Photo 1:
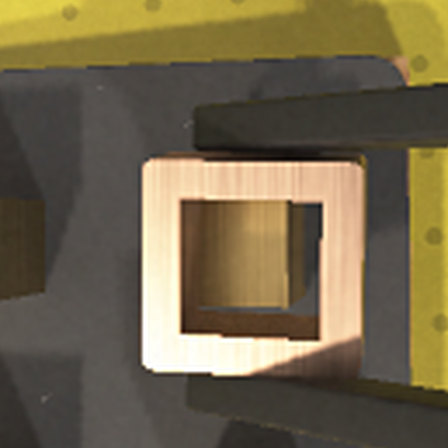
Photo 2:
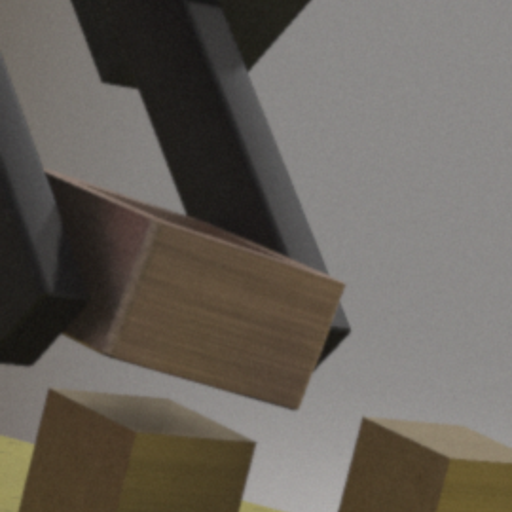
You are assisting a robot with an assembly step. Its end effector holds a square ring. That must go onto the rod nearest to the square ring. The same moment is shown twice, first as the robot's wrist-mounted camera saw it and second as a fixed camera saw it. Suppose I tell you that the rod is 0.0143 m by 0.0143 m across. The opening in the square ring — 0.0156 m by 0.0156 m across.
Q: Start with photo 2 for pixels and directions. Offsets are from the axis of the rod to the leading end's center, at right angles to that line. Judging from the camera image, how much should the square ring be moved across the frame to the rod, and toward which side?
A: 3.0 mm toward the right
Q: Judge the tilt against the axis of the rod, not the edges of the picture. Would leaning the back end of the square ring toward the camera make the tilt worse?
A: No
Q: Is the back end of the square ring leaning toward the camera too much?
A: No
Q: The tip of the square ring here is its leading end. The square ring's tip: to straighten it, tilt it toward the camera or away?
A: Away, by 5°.
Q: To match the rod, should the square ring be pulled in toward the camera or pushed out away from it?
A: Pulled in
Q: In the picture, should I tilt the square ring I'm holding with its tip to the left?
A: No
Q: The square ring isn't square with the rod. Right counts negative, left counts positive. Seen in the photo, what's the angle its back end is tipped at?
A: -6°
